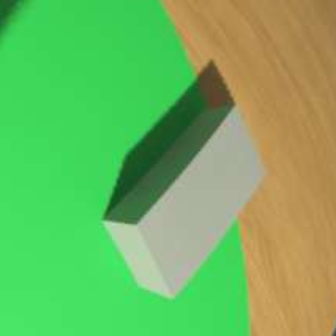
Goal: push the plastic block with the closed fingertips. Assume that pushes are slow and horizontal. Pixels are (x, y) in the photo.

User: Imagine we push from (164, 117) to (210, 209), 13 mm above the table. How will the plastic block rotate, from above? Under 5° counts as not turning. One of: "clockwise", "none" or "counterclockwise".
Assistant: clockwise
